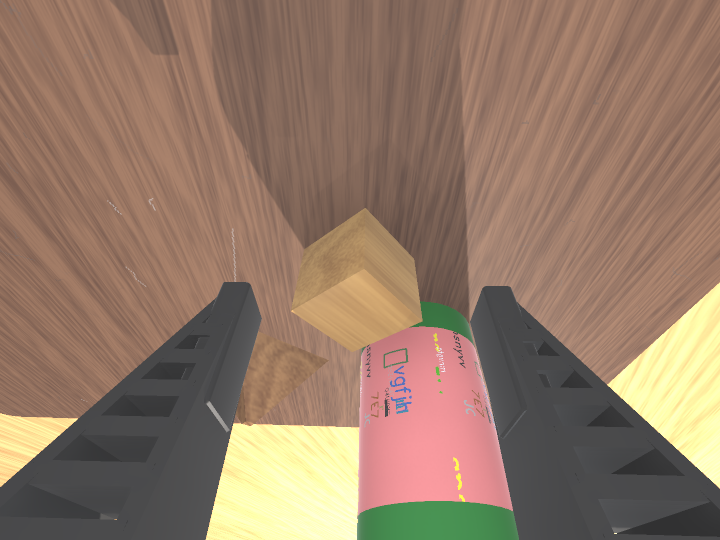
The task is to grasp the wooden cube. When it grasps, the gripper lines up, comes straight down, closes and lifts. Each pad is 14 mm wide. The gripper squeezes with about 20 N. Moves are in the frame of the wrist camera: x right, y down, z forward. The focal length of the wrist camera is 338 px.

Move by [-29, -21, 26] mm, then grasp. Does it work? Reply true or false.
false

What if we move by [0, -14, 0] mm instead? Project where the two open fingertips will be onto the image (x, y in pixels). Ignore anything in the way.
[257, 253] and [475, 256]

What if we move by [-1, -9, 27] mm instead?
[277, 268] and [448, 271]
